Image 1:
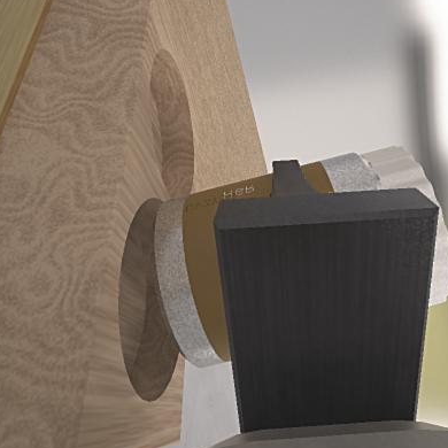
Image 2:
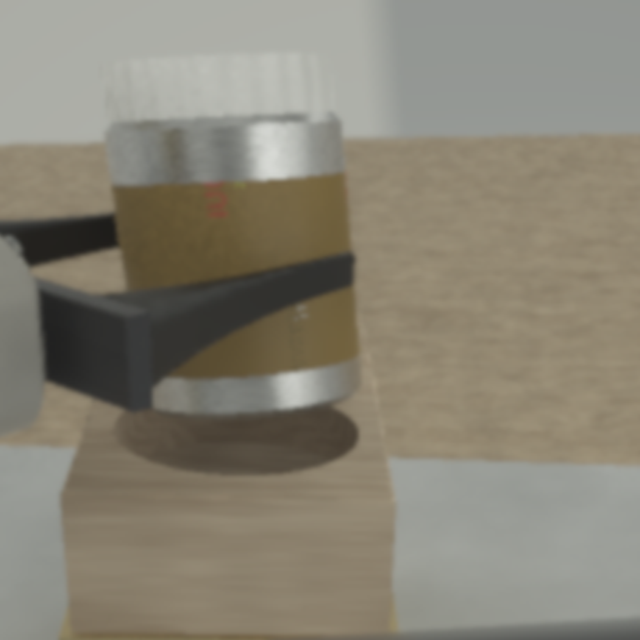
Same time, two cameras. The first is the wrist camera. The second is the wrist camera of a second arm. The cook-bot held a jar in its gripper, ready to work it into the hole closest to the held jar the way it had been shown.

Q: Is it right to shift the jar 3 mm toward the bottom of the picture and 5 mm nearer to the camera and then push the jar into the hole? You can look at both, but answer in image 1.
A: No. Tilt the jar's rear end 10.6° toward the bottom of the picture and 3.4° further from the camera, pivoting on its leading end. Then make that move, and guide it straight in.
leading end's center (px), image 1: [184, 281]
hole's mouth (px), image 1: [160, 293]
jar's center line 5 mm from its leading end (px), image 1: [199, 277]
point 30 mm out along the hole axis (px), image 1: [255, 287]
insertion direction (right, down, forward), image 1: [-1.00, 0.06, -0.01]
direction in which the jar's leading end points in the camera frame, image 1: [-0.97, 0.25, 0.02]
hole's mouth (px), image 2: [238, 428]
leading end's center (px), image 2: [254, 398]
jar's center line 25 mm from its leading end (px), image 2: [242, 296]
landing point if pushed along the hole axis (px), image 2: [254, 422]
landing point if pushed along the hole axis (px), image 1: [165, 282]
